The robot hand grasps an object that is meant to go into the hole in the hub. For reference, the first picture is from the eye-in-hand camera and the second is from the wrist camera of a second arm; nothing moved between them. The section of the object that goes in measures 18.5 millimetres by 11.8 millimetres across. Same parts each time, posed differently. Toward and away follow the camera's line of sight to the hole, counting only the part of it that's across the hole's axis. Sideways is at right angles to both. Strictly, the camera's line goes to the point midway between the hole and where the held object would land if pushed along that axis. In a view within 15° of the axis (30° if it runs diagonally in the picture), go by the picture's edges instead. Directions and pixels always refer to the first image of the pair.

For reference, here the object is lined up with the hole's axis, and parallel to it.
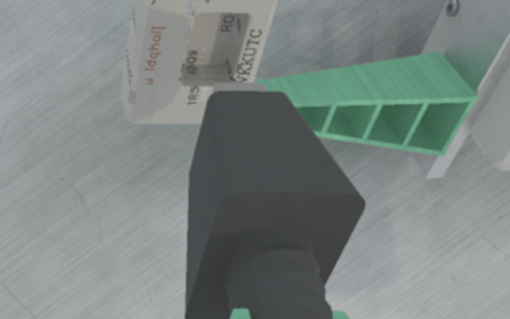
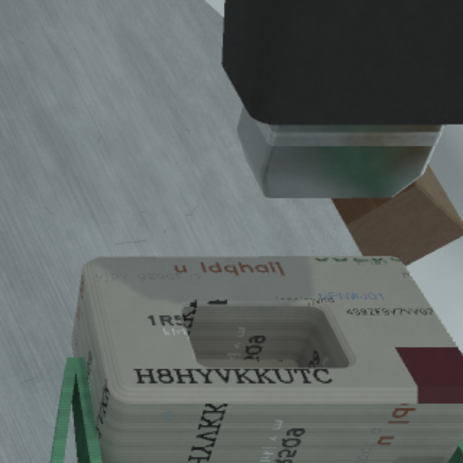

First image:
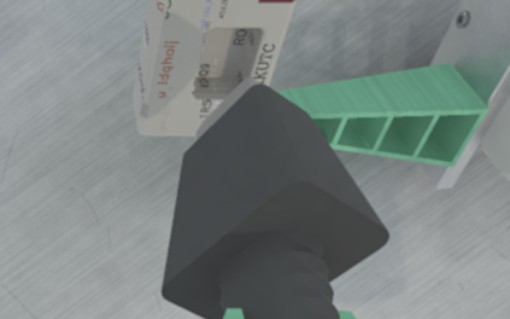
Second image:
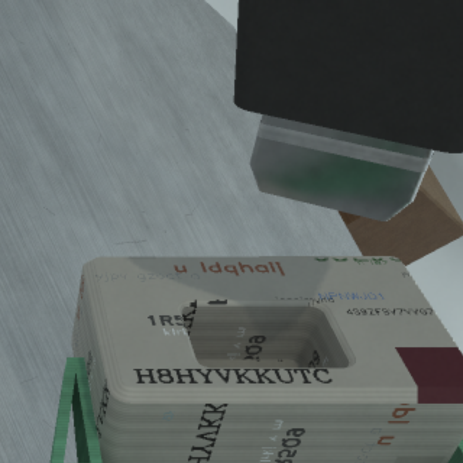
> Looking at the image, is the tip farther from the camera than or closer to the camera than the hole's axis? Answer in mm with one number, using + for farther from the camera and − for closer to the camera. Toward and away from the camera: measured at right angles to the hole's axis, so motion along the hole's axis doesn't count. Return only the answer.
-2.8
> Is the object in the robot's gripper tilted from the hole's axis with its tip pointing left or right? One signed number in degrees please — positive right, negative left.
2
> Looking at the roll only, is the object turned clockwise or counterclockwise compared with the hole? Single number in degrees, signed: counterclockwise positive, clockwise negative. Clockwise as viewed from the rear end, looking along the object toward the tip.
-31
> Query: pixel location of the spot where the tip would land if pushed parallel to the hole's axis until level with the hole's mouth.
(225, 57)

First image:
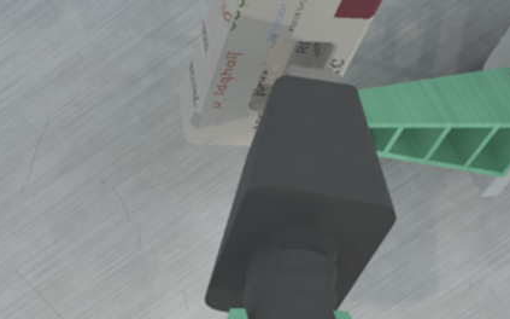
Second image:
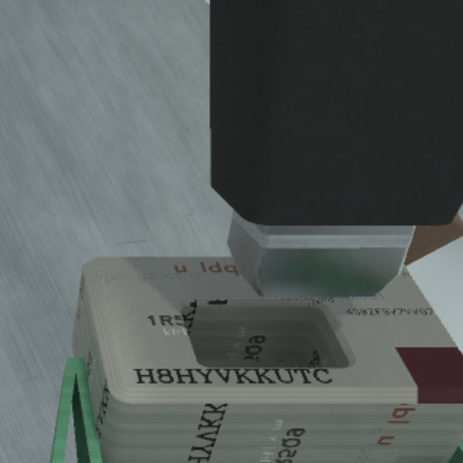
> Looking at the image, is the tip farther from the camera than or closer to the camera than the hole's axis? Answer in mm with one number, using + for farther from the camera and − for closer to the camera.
-2.5
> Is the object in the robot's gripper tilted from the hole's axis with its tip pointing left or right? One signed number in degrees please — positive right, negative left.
10
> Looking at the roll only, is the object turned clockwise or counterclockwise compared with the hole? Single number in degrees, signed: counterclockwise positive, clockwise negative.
2
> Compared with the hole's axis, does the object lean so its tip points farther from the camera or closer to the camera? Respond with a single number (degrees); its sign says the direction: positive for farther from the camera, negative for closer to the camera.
7
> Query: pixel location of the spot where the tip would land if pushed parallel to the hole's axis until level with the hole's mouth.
(294, 69)

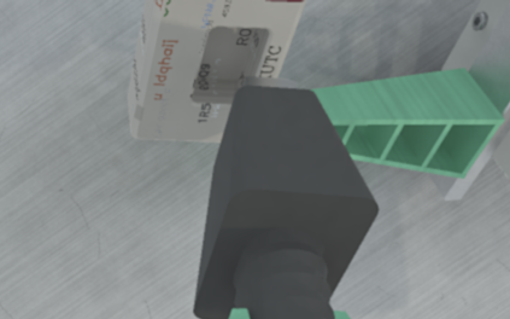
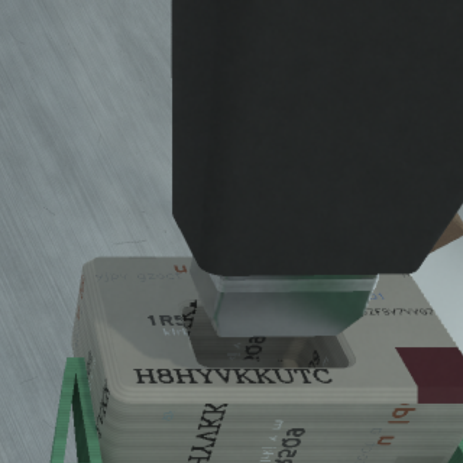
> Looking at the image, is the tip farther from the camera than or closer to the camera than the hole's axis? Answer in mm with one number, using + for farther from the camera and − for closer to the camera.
6.3
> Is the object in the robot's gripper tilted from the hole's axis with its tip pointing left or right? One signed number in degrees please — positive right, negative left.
4
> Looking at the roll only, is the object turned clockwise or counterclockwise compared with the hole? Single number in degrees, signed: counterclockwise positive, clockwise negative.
1
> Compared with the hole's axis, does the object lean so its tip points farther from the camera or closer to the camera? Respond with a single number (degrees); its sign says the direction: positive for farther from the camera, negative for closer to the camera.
2
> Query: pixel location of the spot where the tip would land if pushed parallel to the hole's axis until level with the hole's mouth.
(253, 83)

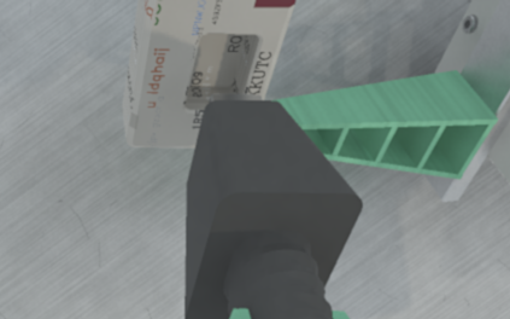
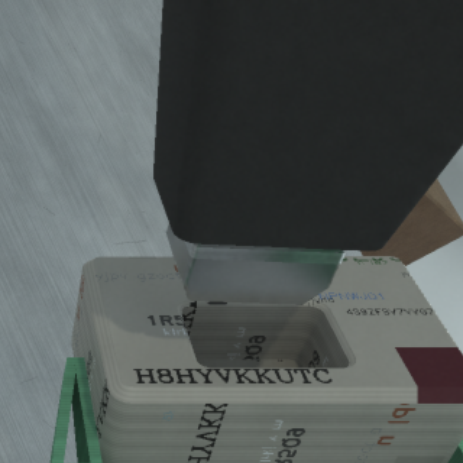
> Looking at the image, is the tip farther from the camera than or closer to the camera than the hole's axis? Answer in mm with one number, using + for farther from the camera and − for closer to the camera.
6.1
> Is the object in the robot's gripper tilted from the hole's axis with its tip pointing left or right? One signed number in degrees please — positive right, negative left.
-1
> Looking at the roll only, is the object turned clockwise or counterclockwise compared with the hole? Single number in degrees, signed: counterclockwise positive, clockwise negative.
0
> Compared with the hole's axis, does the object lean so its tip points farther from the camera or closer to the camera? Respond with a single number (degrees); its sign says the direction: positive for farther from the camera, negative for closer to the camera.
3
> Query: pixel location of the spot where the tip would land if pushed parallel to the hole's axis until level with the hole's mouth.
(219, 97)
